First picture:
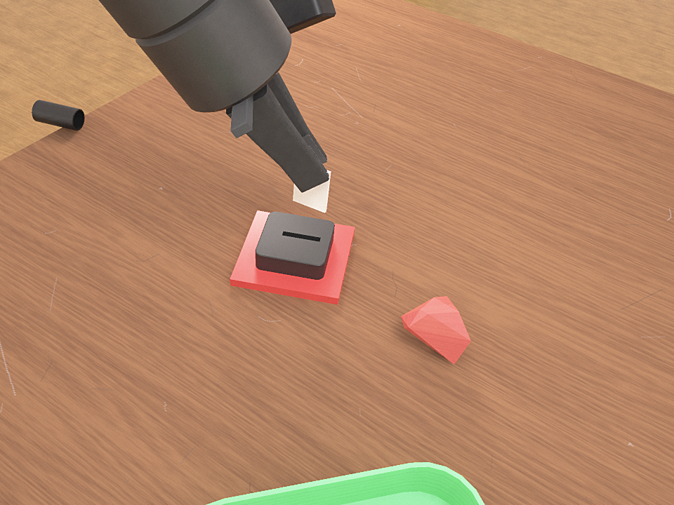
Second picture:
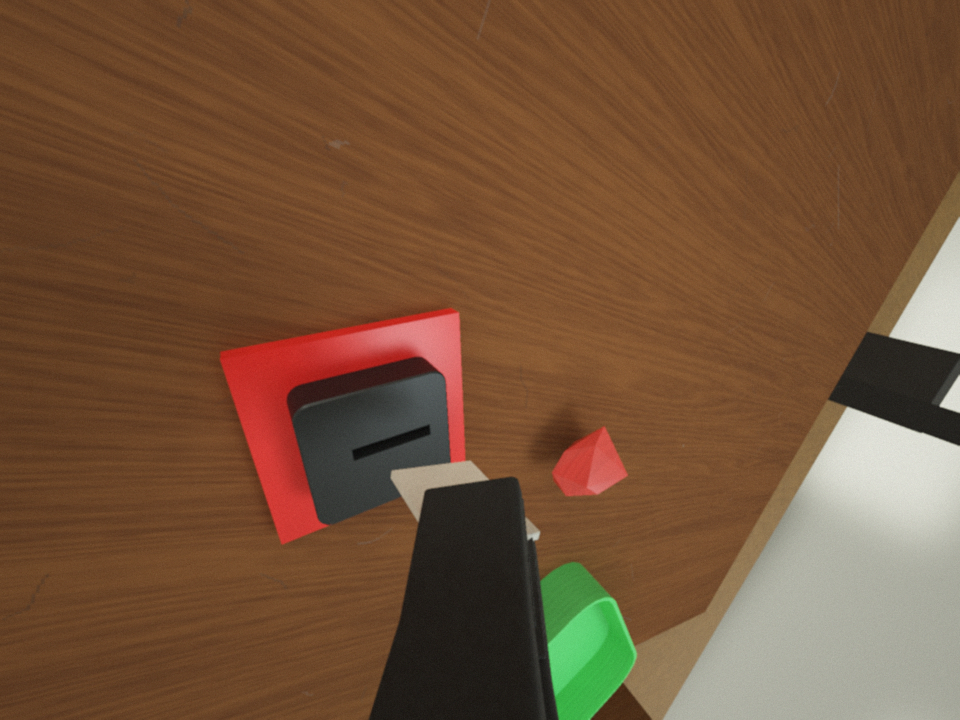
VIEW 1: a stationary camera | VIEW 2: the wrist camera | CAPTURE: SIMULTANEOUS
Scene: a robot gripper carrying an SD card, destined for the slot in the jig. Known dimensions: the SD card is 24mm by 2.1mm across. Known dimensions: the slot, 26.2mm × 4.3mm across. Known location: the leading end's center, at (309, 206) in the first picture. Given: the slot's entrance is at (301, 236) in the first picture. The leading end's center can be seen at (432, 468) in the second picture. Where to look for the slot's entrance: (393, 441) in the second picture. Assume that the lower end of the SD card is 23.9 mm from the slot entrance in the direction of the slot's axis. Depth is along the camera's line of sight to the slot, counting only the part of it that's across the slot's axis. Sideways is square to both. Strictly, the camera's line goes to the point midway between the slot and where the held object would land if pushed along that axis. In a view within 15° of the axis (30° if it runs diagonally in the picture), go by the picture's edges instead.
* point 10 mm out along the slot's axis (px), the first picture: (301, 225)
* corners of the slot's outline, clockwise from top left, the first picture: (283, 231), (320, 237), (319, 241), (281, 235)
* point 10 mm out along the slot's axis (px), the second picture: (404, 459)
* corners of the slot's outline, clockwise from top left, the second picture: (351, 450), (429, 424), (430, 434), (353, 461)
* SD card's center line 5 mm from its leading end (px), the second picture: (440, 478)
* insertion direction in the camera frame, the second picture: [-0.51, -0.36, 0.78]
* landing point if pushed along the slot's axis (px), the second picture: (402, 425)
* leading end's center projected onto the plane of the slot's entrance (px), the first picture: (307, 232)

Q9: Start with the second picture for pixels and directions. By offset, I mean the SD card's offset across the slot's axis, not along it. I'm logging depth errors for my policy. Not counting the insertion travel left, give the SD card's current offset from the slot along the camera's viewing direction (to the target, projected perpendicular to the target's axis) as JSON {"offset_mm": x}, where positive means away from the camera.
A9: {"offset_mm": -3.3}

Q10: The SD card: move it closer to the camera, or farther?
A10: Farther

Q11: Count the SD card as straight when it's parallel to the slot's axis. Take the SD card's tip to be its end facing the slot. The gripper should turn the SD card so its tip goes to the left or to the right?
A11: So the tip goes to the right.

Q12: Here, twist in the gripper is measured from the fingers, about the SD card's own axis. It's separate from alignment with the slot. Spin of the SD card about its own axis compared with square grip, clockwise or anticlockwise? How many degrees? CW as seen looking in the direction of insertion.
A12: 30.6° clockwise

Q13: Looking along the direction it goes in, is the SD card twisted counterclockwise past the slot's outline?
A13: No.
